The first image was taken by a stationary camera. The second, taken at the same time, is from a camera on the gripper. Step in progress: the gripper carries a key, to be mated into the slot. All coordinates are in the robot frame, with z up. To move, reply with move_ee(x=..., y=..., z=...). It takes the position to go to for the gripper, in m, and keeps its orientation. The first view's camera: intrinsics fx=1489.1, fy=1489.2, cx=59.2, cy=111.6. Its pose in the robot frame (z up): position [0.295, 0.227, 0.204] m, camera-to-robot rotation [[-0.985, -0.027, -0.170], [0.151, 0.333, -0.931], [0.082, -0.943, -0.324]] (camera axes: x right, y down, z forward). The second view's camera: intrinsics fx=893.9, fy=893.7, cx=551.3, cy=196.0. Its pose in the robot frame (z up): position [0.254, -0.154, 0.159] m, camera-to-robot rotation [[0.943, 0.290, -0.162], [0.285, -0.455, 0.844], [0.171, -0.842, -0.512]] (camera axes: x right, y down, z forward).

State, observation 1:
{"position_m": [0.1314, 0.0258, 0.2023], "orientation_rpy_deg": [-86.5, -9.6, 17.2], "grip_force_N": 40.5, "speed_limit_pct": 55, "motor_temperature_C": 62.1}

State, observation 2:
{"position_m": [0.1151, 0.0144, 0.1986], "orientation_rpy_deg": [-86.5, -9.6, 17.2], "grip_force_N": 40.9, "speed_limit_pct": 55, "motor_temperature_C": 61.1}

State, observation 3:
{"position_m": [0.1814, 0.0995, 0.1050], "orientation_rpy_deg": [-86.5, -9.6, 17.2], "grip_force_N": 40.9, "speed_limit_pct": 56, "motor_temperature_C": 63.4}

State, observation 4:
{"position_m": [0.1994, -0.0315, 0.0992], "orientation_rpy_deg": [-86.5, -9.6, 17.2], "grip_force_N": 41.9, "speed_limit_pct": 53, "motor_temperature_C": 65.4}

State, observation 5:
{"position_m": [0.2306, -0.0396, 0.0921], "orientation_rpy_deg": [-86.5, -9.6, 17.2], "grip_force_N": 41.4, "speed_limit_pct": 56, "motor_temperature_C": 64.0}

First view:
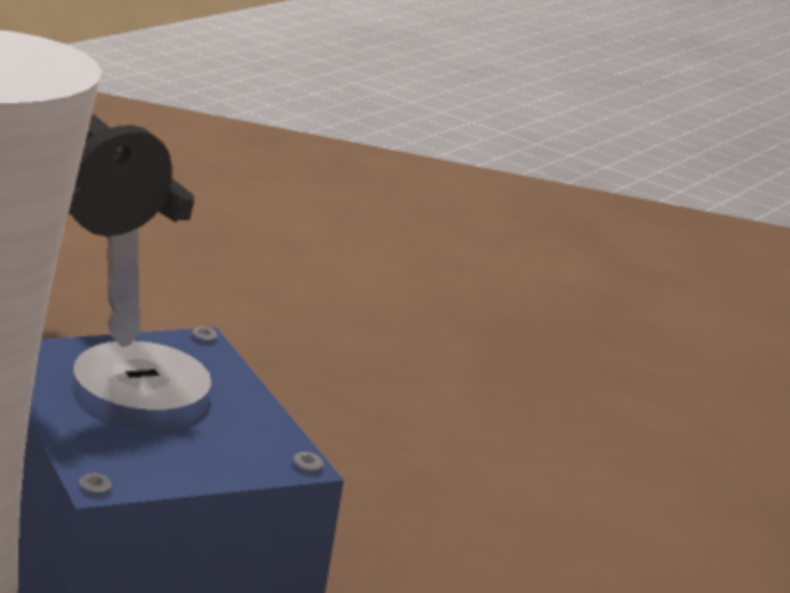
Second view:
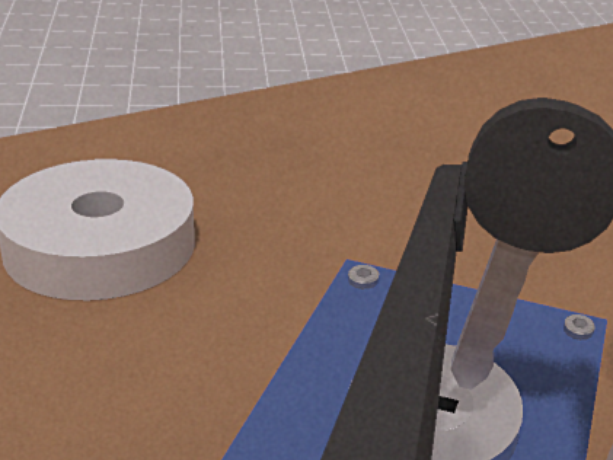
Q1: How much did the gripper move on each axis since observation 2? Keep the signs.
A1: [0.1155, -0.0540, -0.1065]
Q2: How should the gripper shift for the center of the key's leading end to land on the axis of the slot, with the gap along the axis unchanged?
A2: move_ee(x=0.2259, y=-0.0390, z=0.0921)
